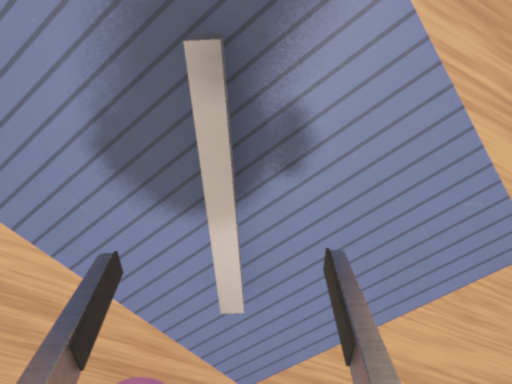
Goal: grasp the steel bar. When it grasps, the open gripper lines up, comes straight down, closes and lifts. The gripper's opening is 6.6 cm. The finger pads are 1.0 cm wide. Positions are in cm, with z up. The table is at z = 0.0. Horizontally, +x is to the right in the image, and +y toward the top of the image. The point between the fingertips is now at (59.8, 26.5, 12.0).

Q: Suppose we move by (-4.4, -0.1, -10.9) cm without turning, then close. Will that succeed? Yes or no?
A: No

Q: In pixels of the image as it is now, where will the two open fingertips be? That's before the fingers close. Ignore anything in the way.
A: (100, 132) and (215, 131)

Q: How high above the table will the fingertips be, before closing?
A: 1.1 cm
